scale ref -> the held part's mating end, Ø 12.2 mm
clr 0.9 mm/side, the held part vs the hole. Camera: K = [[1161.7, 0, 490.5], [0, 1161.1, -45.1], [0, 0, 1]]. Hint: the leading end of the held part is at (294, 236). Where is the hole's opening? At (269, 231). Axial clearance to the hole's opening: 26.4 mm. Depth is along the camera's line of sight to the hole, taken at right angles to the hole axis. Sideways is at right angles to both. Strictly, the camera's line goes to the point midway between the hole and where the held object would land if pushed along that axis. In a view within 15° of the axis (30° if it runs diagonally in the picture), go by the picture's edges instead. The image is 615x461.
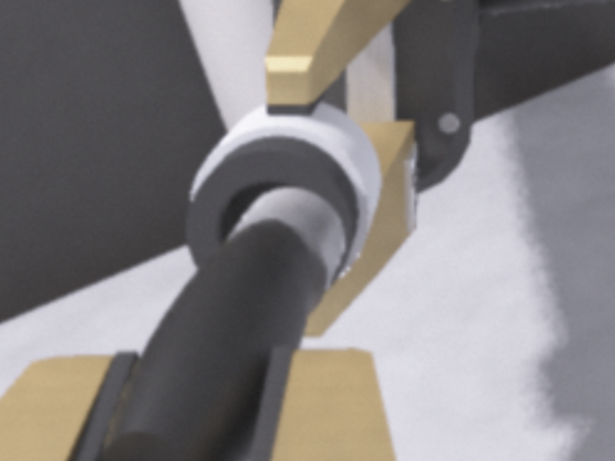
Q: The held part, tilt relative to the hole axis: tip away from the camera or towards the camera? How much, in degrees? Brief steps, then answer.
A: If it were straight, the held part would be seen about 22° from end-on
It's seen about 27° from end-on
Its back end leans 27 - 22 = 5° away from the camera, so its tip points towards the camera
Final answer: 5° towards
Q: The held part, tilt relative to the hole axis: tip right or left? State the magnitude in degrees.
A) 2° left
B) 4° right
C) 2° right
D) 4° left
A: C
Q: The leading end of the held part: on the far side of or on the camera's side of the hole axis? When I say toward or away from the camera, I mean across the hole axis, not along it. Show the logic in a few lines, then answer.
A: Tip at (294, 236), hole at (269, 231)
Gap along the axis ≈ 26.4 mm
Pushed straight in, it lands at (326, 170)
Its miss has a component of 80.5 px towards the camera
Scale that way ≈ 6.91 px/mm
Offset = 80.5 / 6.91 = 11.6 mm
Final answer: camera's side
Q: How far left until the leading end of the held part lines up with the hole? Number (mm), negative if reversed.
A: +3.1
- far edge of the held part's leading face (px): (272, 276)
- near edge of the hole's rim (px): (291, 189)
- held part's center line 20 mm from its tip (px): (247, 316)
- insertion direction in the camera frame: [0.00, -0.11, 0.99]
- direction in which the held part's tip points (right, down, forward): [0.07, -0.17, 0.98]
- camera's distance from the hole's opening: 17.1 cm
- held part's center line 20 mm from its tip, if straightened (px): (259, 305)
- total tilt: 5°
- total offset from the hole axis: 12.0 mm
